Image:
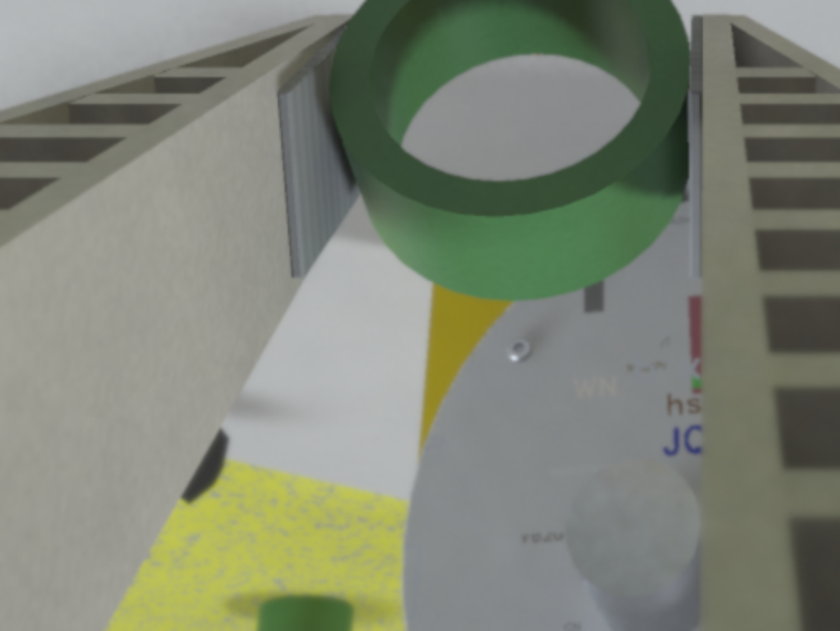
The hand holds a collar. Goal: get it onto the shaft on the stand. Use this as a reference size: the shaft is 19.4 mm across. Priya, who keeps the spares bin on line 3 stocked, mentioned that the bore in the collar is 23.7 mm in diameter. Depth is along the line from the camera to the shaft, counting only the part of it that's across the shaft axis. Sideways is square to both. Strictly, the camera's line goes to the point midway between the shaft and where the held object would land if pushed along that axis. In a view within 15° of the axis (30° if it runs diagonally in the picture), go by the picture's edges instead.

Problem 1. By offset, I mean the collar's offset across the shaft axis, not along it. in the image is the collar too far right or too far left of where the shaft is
too far right

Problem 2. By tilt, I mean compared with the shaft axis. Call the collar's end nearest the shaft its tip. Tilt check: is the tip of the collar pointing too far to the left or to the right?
left

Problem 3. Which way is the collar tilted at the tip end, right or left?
Left

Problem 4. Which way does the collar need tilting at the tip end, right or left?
Right

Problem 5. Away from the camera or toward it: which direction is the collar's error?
Away from the camera.

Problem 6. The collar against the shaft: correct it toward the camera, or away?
toward the camera
